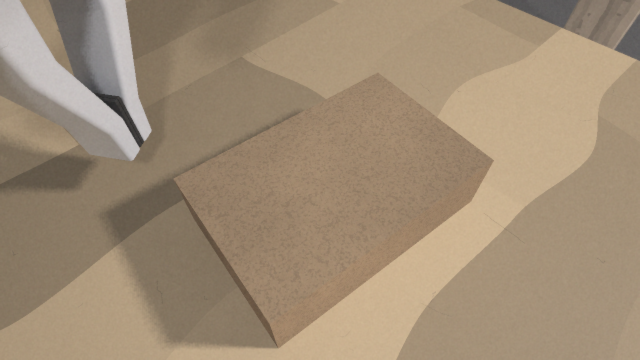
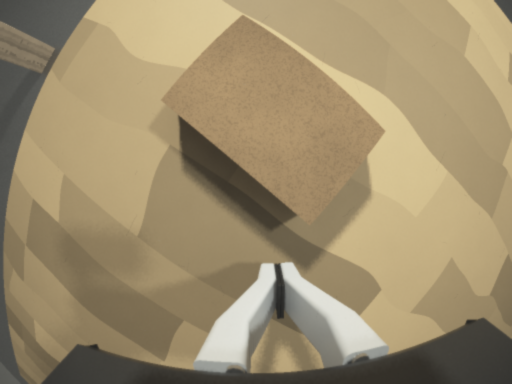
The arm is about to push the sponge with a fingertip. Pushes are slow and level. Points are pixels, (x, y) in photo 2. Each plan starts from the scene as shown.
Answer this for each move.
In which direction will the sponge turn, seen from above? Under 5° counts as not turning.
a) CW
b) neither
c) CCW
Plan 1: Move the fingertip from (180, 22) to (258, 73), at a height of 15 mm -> a
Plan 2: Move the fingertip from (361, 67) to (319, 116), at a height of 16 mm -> a
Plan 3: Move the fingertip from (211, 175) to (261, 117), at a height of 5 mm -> a
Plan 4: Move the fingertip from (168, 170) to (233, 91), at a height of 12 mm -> a
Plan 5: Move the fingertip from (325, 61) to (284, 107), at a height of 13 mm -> b
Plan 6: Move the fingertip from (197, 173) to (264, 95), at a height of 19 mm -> a
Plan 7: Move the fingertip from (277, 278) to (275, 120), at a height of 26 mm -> c
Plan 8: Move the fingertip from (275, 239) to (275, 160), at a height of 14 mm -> c
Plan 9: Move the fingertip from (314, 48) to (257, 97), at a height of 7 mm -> c
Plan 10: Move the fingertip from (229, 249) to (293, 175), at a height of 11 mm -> c
